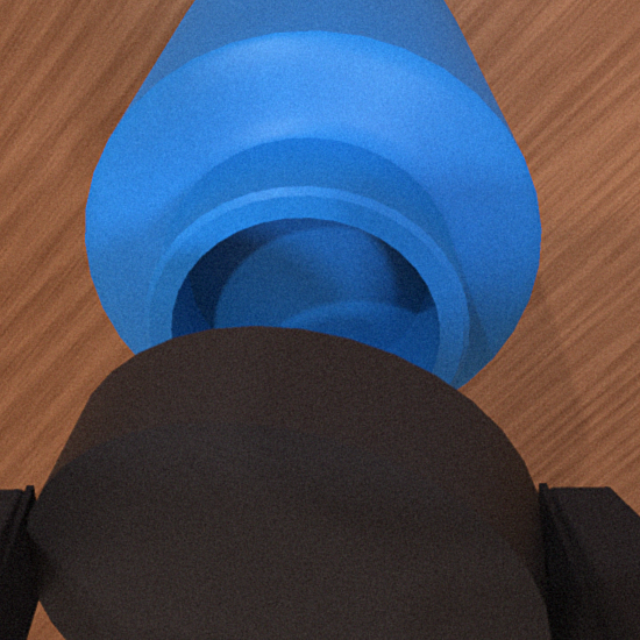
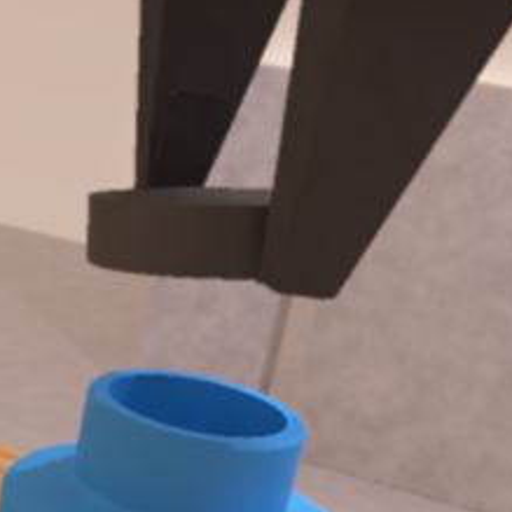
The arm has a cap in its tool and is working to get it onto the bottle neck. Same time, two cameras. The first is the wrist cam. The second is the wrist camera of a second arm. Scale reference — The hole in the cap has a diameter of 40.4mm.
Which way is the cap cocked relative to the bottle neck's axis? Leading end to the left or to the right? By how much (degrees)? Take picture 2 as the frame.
9° right

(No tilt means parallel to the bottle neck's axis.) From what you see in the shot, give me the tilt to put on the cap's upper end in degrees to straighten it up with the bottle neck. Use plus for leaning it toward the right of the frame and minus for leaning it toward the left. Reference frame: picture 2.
9°

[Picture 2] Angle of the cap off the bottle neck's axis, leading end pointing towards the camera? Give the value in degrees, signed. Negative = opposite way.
4

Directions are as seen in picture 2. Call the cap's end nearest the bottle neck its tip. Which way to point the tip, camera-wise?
Away from the camera.

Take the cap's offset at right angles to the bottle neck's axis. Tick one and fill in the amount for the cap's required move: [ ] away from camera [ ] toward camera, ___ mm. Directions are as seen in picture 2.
Away from camera, 1.0 mm

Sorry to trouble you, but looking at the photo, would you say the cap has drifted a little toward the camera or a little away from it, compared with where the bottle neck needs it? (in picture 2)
toward

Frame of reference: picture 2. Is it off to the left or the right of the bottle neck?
left

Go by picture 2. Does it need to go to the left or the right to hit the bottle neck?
right
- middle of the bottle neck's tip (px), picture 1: [304, 337]
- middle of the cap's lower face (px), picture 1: [296, 508]
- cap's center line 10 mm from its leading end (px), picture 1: [276, 603]
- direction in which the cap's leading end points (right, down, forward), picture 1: [0.20, -0.51, 0.83]
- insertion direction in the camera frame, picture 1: [0.08, -0.42, 0.90]
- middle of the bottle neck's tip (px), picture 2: [197, 403]
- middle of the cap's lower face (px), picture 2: [217, 262]
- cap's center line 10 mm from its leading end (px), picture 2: [221, 202]
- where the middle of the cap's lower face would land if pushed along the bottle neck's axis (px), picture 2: [186, 403]
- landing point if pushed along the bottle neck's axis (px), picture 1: [304, 351]

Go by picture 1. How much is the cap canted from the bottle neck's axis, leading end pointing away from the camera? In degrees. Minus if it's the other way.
-7

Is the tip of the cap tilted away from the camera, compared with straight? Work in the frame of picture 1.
No
